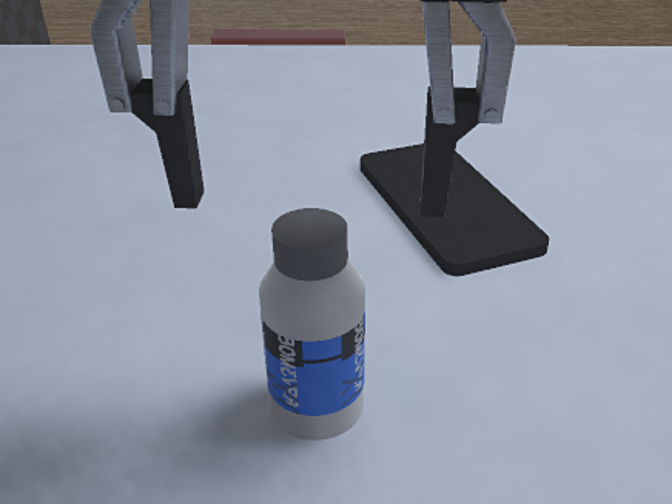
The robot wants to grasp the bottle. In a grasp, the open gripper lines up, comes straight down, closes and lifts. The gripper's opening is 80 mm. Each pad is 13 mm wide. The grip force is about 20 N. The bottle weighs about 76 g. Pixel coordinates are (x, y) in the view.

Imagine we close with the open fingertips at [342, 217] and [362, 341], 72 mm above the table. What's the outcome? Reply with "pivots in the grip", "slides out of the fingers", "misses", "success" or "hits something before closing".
slides out of the fingers
